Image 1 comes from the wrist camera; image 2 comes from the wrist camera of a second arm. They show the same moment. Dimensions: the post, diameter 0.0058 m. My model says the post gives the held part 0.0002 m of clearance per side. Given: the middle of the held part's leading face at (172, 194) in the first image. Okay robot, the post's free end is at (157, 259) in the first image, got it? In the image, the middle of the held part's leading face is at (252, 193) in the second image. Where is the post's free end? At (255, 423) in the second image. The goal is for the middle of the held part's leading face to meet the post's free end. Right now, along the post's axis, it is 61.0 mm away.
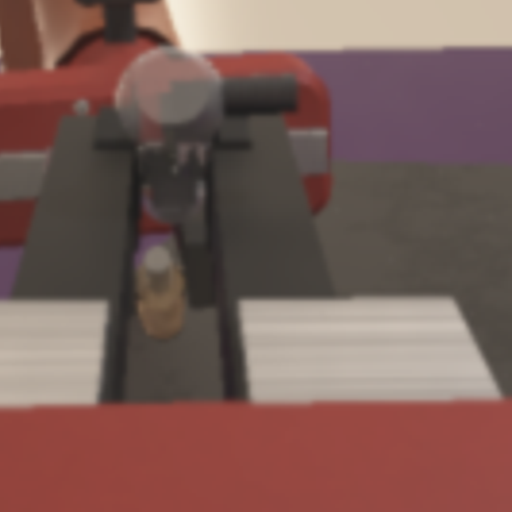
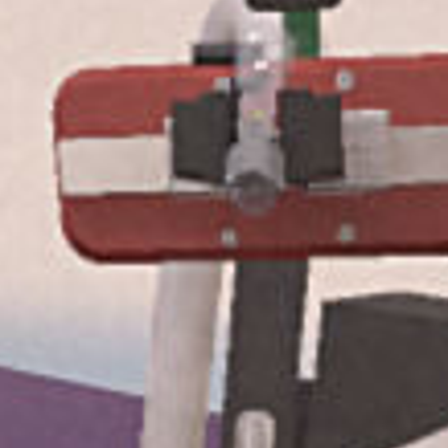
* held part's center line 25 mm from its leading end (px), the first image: (172, 155)
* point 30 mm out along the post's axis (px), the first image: (155, 232)
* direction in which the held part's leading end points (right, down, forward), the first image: [-0.03, 0.27, 0.96]
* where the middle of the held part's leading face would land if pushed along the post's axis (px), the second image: (234, 423)
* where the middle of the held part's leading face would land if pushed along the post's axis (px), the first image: (172, 258)

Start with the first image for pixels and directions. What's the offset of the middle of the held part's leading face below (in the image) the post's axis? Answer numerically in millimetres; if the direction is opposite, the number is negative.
-0.1

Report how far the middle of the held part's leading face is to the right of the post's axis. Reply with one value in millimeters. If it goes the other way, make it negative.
+3.4

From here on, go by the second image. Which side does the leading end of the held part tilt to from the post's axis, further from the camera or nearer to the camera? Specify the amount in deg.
0°
